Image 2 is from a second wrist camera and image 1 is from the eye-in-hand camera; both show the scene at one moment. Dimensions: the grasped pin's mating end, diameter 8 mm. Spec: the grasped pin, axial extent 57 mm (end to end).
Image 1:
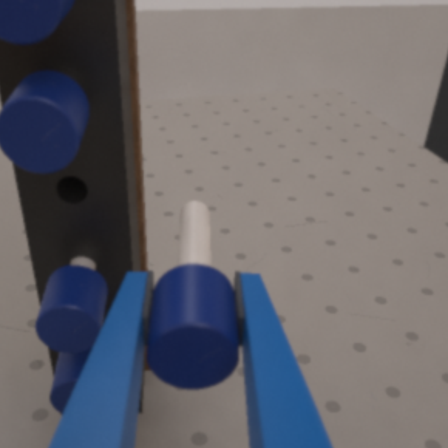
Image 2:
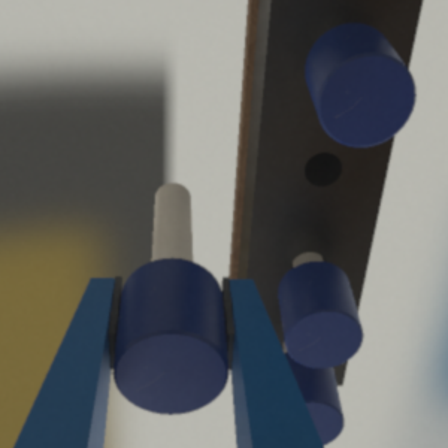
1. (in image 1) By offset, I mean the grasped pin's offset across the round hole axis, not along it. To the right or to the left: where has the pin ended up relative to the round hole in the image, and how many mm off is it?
To the right, 35.3 mm

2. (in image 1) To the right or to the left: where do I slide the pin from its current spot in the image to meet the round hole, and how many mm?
To the left, 35.3 mm

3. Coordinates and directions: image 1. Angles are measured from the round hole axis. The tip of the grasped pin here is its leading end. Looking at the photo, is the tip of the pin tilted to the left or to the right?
To the right.
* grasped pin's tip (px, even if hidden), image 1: (194, 212)
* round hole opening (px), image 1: (72, 189)
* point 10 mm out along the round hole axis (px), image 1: (66, 206)
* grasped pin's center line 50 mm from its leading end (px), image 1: (193, 333)
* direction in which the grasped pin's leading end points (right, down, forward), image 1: [-0.04, -0.57, 0.82]
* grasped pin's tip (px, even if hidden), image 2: (173, 197)
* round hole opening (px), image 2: (323, 169)
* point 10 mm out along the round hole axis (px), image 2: (329, 189)
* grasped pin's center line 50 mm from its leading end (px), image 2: (171, 345)
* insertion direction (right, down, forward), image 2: [0.00, -0.57, 0.82]
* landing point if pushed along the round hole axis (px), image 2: (176, 167)
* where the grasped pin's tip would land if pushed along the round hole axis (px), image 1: (193, 187)

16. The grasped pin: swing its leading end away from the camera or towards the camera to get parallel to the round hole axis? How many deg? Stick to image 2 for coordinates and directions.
away, 0.5°
